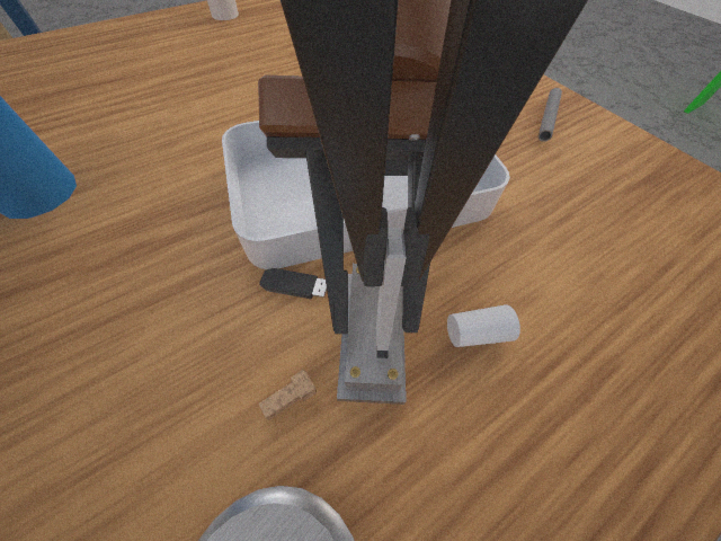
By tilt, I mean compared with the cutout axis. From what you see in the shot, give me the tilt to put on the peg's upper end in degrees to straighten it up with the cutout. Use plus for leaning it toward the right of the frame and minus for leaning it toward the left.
2°

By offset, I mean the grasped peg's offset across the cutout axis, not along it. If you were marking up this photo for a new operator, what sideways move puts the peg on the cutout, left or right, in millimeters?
Right, 2 mm

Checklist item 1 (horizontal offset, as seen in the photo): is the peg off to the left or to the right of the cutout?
Left
